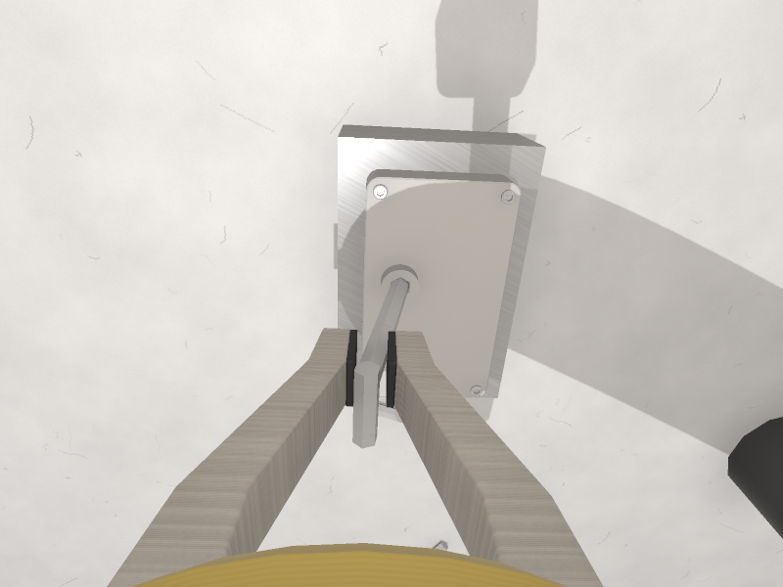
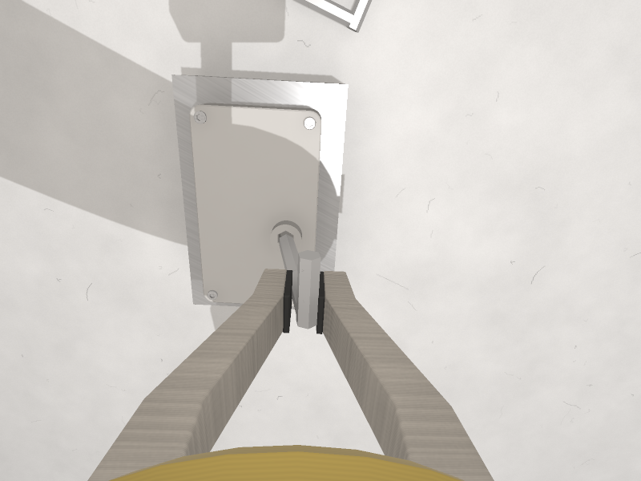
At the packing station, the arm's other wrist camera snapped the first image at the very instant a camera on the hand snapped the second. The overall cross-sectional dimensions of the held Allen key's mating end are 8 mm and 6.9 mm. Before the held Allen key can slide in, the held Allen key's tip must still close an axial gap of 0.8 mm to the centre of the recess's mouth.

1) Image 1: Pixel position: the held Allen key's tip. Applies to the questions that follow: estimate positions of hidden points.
[399, 286]
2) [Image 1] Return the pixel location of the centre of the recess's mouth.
[400, 287]
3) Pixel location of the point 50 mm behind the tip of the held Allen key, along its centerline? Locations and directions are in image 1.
[376, 352]
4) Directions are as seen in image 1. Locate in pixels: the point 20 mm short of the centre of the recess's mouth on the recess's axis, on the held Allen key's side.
[403, 310]
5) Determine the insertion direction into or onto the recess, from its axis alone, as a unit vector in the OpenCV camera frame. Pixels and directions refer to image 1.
[-0.04, -0.44, 0.90]
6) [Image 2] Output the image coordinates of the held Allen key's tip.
[285, 240]
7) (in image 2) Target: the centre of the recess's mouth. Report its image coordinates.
[285, 239]
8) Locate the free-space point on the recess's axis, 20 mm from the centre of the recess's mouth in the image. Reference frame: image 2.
[281, 255]
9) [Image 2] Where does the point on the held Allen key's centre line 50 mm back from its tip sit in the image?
[300, 291]
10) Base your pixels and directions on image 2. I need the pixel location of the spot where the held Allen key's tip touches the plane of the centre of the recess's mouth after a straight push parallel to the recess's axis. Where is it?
[286, 240]
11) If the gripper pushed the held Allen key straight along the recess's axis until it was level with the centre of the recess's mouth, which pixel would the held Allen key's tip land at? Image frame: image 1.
[399, 285]
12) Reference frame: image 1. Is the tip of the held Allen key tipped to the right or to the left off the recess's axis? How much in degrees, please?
right, 12°
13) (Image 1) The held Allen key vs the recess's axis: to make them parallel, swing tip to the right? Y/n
no
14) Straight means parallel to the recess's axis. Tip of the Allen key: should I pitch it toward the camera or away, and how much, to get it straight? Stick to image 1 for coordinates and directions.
Toward, 2°
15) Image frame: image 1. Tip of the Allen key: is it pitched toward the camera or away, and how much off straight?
Away, 2°
